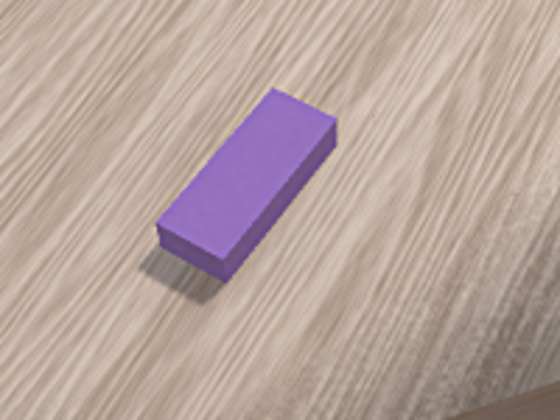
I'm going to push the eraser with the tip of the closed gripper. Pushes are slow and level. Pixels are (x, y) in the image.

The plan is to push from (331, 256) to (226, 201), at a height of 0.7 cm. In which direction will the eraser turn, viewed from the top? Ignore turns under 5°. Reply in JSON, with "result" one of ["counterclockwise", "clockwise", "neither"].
{"result": "clockwise"}
